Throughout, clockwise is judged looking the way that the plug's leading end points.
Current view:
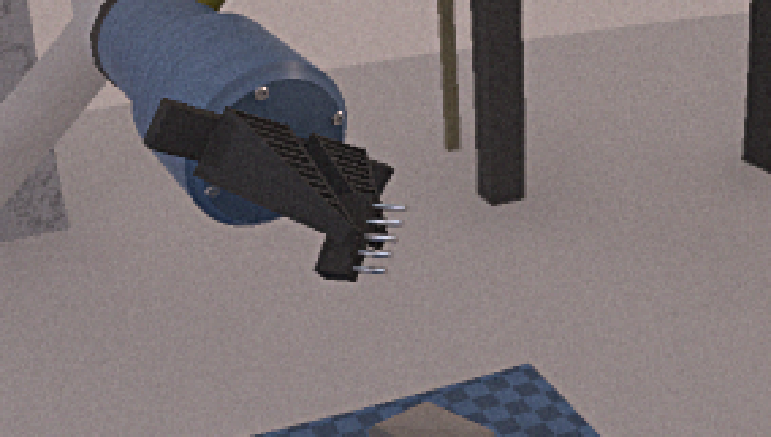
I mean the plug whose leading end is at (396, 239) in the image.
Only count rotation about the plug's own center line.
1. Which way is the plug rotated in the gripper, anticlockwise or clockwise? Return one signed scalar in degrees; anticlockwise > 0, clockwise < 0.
17.9
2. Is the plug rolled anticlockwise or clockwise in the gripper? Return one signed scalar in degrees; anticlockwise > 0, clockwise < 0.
17.9
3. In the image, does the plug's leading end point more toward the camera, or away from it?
Toward
